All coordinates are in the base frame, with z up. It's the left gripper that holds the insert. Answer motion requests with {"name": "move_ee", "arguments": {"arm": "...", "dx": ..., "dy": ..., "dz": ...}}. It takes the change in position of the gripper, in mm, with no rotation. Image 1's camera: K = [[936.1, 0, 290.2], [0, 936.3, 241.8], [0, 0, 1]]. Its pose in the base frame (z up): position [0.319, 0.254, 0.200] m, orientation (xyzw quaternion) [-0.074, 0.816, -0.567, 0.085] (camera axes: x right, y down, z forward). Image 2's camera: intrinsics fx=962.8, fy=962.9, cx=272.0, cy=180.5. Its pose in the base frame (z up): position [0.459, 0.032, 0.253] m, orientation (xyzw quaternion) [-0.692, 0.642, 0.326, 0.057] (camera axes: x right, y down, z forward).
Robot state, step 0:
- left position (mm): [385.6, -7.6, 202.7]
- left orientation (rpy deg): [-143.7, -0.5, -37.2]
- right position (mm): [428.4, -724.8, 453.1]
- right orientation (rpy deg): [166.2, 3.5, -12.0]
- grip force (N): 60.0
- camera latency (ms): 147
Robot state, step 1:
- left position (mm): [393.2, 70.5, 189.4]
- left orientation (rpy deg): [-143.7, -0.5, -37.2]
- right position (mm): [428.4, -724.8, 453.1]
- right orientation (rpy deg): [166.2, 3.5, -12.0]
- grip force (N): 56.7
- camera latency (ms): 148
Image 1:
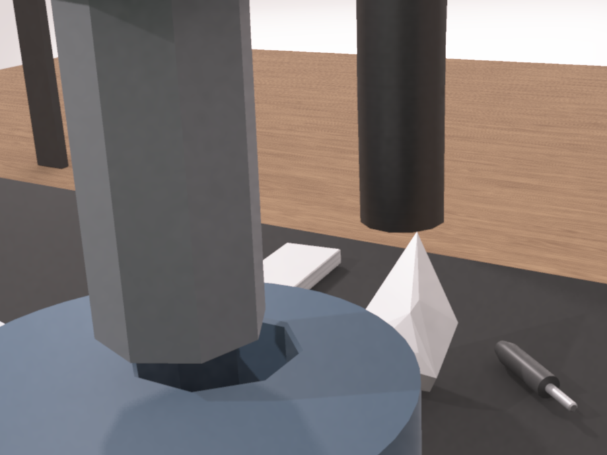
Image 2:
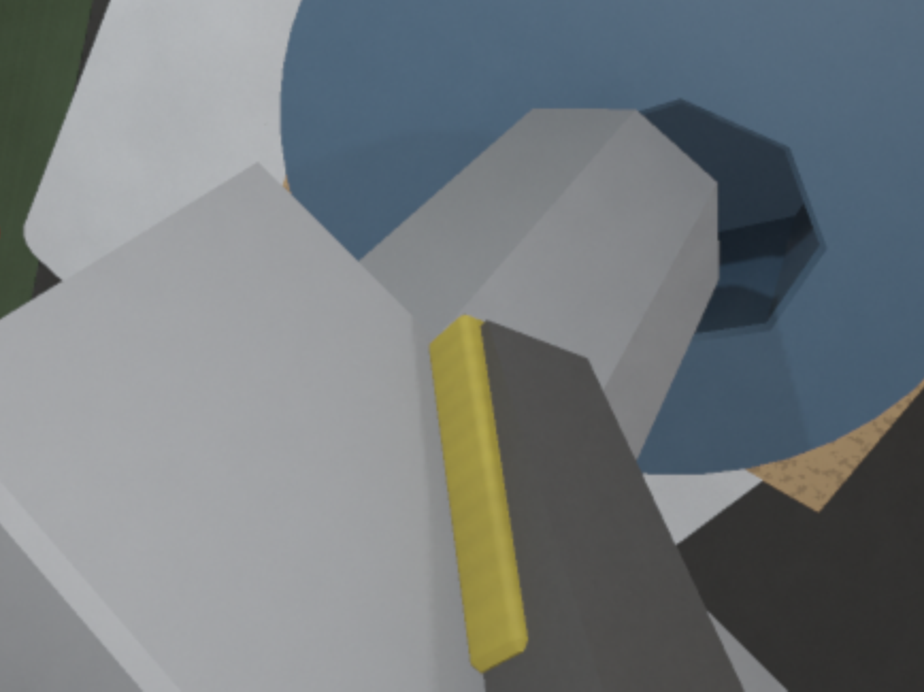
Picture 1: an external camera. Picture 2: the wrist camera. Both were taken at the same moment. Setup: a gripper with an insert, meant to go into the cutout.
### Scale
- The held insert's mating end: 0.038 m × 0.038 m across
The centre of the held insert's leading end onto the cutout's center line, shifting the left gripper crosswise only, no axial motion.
{"name": "move_ee", "arguments": {"arm": "left", "dx": -3.7, "dy": -10.8, "dz": 0.0}}

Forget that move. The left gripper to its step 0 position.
{"name": "move_ee", "arguments": {"arm": "left", "dx": -7.6, "dy": -78.1, "dz": 13.3}}

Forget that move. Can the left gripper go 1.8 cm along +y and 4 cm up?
{"name": "move_ee", "arguments": {"arm": "left", "dx": 0.0, "dy": 18.0, "dz": 40.0}}
